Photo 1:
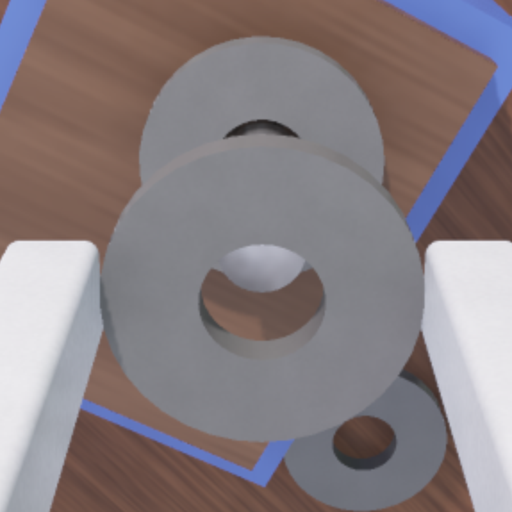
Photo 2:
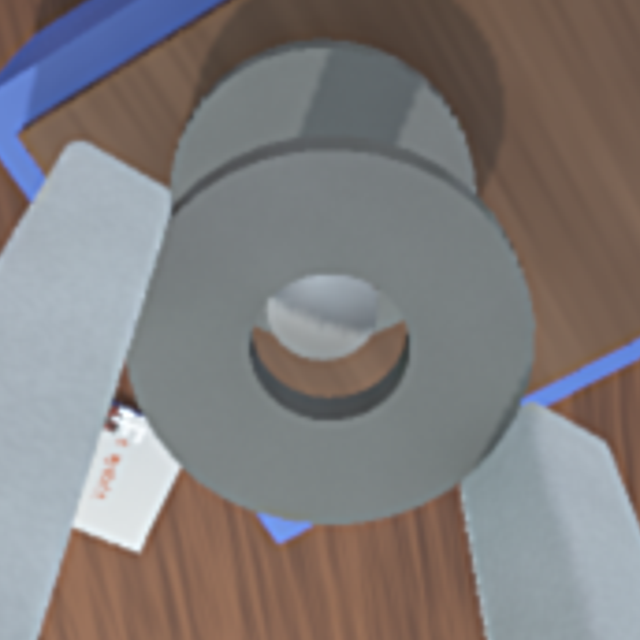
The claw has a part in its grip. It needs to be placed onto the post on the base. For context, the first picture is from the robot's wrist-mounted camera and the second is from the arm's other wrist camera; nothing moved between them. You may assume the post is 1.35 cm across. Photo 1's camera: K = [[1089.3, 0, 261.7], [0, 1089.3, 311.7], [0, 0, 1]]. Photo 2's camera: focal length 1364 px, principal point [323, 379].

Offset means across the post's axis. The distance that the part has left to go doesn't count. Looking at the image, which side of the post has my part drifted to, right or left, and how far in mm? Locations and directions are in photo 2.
Right, 1 mm
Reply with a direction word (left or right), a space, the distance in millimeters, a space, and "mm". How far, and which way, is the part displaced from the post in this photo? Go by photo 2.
right 1 mm
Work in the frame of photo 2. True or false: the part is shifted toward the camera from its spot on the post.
True
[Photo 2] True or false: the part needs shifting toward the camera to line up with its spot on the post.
False
